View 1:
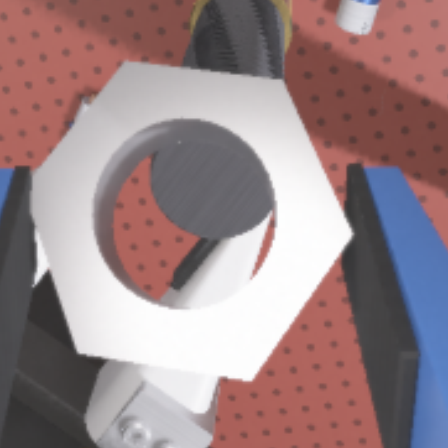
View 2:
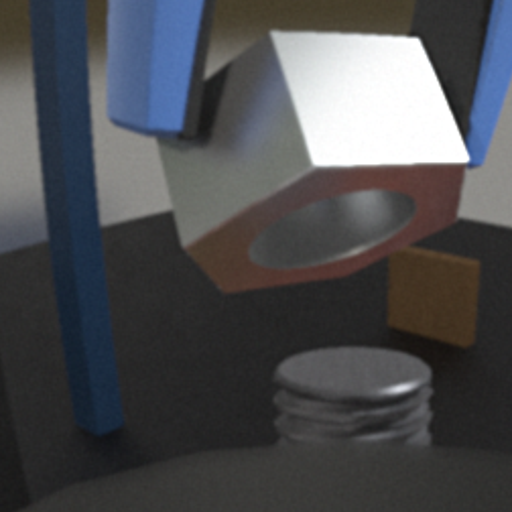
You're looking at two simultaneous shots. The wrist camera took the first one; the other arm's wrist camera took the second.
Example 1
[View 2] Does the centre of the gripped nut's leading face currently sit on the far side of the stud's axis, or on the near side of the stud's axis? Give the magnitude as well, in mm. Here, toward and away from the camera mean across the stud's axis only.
0.8 mm to the far side

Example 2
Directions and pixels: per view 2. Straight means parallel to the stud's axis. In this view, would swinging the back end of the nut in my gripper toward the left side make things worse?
Yes

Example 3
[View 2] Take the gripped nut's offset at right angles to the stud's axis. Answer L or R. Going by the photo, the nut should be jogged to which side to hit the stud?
R

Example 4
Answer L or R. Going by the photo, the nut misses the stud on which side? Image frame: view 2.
L

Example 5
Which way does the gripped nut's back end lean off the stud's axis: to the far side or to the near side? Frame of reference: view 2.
Far side
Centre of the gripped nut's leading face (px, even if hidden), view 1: (193, 222)
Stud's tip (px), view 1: (214, 180)
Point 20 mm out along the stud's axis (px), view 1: (204, 237)
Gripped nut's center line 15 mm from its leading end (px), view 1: (186, 214)
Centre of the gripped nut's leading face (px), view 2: (333, 232)
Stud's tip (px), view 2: (352, 367)
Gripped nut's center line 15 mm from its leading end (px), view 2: (304, 143)
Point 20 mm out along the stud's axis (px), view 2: (352, 231)
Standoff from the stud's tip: 19.7 mm
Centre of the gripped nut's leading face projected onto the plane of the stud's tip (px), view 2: (334, 365)
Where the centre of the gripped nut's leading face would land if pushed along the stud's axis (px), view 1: (204, 168)
